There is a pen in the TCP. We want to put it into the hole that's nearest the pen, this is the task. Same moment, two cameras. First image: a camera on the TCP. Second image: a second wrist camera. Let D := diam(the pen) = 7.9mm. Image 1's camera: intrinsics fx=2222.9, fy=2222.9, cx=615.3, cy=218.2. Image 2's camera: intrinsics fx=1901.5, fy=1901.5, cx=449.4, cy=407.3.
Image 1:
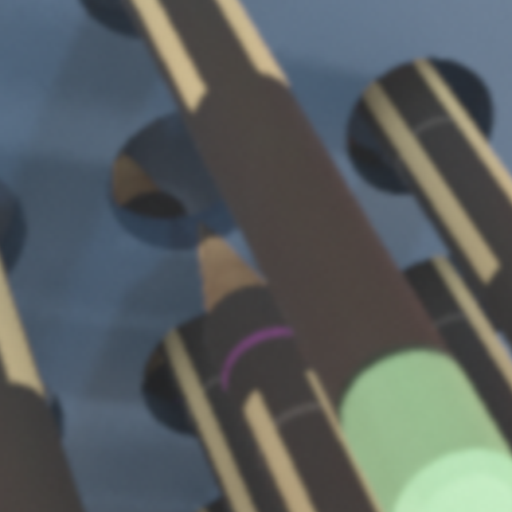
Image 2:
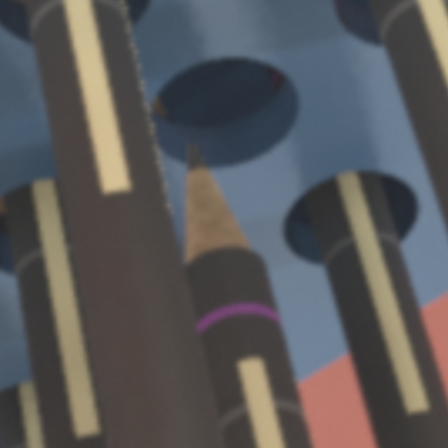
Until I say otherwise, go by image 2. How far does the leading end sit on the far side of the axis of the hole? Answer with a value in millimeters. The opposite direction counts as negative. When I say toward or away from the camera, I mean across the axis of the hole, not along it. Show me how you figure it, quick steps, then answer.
Image 2: leading end at (191, 146), hole at (224, 114)
Image 1: leading end at (201, 225), hole at (189, 180)
Let g be the gap along the axis, d the offset away from image 2's camera, and s the offset to the right in image 2
s ≈ -3.7 mm
In image 2 it looks 2.2 mm out along the axis: 0.71 g + 0.7 d + 0.01 s = 2.2
In image 1 it looks -0.8 mm across the axis (right is positive): 0.73 d + 0.68 s = -0.8
Solving: g = 0.8 mm, d = 2.4 mm
=> 2.4

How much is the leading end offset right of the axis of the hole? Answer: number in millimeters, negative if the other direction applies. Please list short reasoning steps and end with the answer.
Leading end at (191, 146), hole at (224, 114)
Gap along the axis ≈ 0.8 mm
Pushed straight in, it lands at (190, 140)
Its miss has a component of 39.6 px left
Scale that way ≈ 10.78 px/mm
Offset = 39.6 / 10.78 = 3.7 mm
=> -3.7
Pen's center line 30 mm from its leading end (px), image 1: (296, 421)
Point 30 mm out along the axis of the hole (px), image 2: (289, 364)
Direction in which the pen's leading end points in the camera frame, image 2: [-0.25, -0.79, 0.56]
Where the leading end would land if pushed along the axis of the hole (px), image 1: (199, 221)
